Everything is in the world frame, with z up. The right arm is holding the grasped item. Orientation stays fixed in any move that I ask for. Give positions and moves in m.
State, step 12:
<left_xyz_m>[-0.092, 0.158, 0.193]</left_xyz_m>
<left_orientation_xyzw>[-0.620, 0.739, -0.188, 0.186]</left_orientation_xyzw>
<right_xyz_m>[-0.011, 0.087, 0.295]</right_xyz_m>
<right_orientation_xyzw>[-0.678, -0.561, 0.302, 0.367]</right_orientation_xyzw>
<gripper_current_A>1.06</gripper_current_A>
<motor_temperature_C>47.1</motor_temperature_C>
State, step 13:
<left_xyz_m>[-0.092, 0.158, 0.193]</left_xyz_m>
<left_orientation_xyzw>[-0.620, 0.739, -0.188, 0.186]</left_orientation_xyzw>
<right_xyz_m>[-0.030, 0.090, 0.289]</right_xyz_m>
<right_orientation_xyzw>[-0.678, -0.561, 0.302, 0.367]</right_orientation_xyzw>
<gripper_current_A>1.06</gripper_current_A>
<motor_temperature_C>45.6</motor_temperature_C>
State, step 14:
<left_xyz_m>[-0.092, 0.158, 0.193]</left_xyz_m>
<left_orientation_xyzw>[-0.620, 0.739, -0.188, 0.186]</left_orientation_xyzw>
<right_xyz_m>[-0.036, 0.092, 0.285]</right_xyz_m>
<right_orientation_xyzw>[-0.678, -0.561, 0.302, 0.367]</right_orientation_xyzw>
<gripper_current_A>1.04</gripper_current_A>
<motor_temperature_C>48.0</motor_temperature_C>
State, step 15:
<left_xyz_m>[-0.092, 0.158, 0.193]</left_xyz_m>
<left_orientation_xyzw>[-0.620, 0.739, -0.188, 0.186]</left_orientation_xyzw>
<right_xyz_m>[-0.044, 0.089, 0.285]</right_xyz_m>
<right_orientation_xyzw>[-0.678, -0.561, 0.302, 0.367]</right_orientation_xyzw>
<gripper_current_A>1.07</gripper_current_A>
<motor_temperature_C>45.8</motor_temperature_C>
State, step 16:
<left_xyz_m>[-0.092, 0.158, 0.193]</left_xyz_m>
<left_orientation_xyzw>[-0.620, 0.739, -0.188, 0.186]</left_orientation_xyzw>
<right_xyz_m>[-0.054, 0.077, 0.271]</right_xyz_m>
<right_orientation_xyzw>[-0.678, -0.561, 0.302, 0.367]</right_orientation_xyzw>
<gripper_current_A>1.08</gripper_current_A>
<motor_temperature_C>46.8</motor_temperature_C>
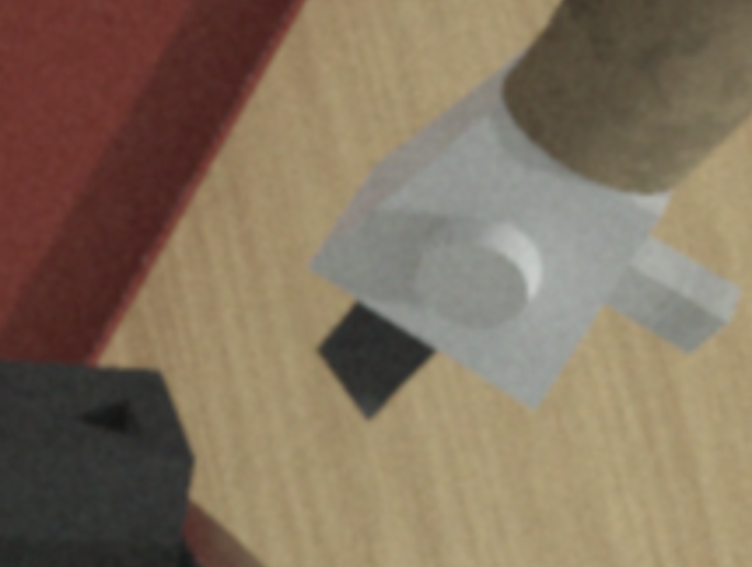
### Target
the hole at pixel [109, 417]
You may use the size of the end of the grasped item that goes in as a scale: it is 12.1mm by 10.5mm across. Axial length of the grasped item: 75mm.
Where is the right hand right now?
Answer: [-0.054, 0.077, 0.271]
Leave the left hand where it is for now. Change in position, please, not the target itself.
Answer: [0.000, 0.000, 0.000]
